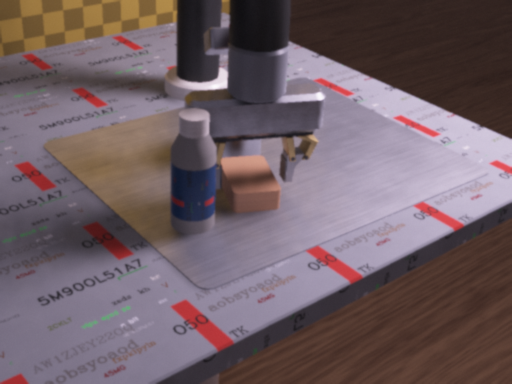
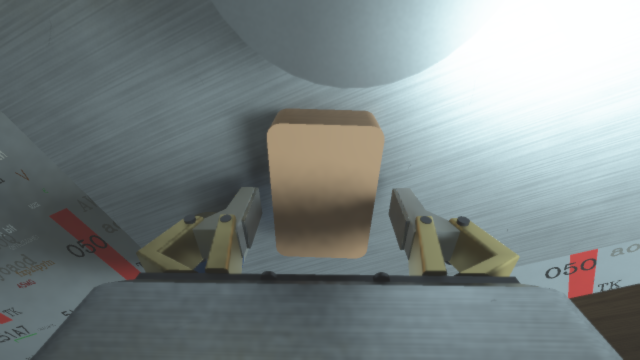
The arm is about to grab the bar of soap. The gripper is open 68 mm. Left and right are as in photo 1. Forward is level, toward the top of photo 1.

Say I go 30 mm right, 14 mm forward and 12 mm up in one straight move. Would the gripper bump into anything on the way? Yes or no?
Yes
